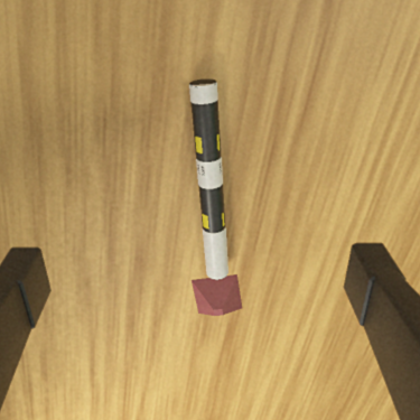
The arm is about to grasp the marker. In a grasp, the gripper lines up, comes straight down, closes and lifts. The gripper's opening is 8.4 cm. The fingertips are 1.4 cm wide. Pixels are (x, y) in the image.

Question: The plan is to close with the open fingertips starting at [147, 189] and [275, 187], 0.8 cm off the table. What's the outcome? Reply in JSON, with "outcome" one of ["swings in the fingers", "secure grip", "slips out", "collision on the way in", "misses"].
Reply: {"outcome": "secure grip"}
